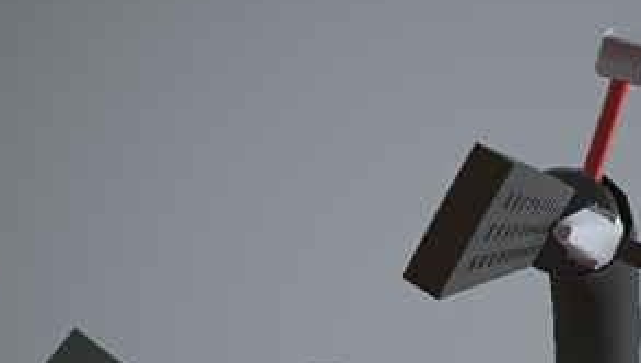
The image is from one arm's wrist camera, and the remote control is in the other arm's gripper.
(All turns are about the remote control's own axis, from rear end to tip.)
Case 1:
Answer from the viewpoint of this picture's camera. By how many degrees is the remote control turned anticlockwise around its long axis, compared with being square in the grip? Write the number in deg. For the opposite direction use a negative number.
-9
